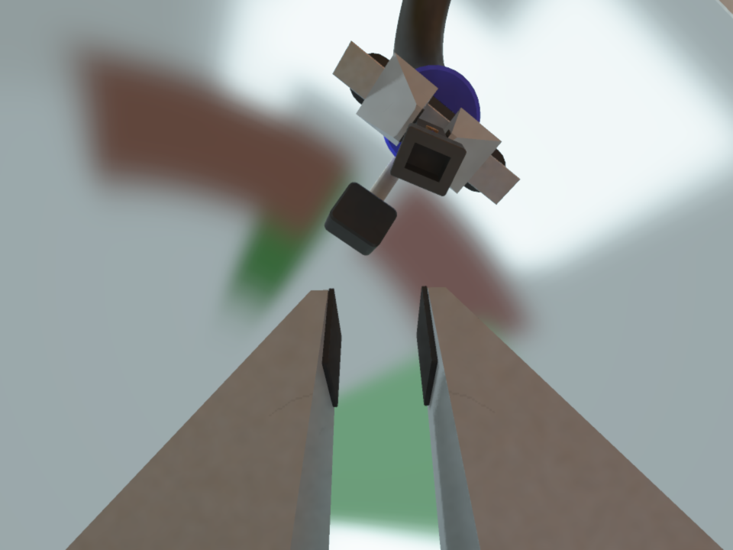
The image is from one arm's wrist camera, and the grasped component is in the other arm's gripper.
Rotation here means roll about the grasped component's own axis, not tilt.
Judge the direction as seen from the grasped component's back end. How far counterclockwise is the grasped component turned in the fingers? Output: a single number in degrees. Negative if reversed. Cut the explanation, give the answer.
-14
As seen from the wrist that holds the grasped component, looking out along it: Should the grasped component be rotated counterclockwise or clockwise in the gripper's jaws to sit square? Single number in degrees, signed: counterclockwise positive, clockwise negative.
14
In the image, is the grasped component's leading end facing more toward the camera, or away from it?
Toward
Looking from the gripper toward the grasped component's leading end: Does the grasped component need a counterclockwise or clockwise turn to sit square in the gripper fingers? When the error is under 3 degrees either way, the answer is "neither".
Counterclockwise
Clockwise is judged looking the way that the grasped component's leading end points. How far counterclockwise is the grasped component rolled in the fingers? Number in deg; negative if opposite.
-14
